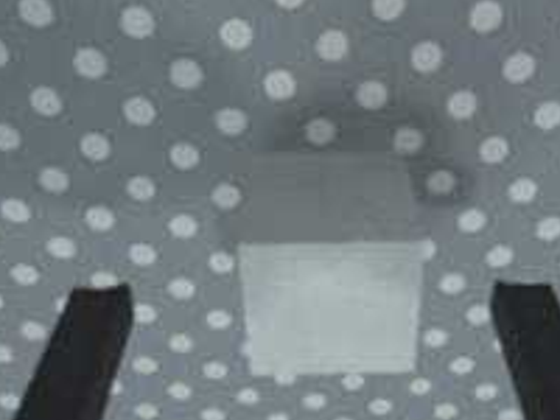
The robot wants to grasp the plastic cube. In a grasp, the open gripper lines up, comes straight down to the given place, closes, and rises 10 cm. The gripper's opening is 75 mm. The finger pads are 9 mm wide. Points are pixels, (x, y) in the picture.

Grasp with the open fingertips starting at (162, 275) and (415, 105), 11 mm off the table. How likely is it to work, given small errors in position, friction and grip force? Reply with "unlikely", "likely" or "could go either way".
unlikely
